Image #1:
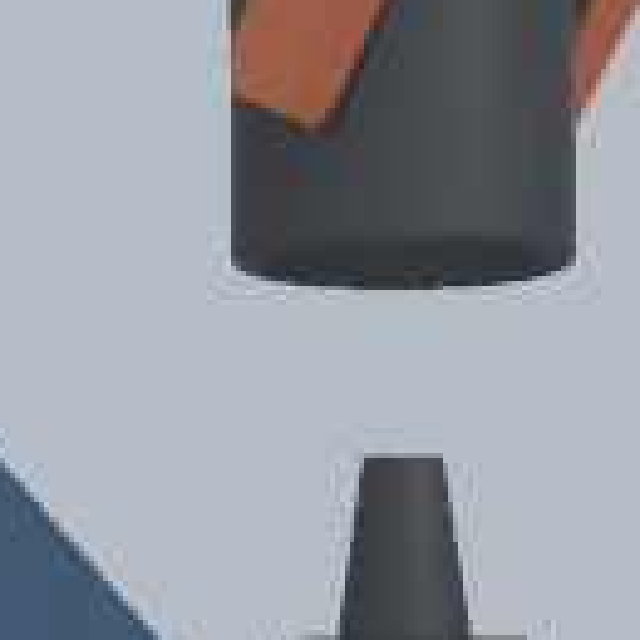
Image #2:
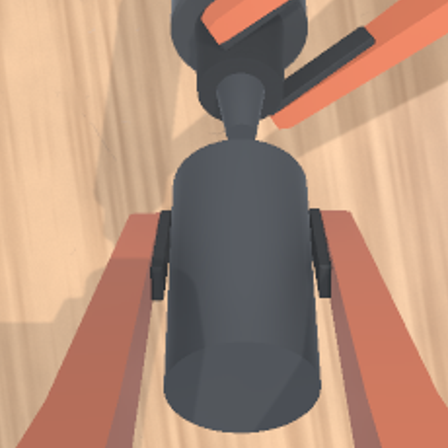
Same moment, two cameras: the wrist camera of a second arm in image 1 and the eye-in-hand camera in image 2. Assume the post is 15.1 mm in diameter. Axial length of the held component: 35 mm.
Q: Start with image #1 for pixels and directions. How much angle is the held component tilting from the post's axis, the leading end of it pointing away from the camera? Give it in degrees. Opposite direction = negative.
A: 0
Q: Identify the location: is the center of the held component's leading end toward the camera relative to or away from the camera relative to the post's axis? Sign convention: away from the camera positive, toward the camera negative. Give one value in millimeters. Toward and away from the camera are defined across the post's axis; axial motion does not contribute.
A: +0.3
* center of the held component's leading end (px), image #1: (404, 265)
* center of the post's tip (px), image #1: (403, 458)
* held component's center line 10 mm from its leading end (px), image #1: (402, 87)
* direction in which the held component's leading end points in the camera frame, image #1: [0.01, 1.00, -0.04]
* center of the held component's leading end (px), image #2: (240, 186)
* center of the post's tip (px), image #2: (241, 135)
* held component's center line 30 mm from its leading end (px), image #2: (242, 357)
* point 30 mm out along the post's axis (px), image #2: (244, 288)
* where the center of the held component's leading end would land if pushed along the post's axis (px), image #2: (239, 135)
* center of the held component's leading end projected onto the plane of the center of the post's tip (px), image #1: (405, 458)
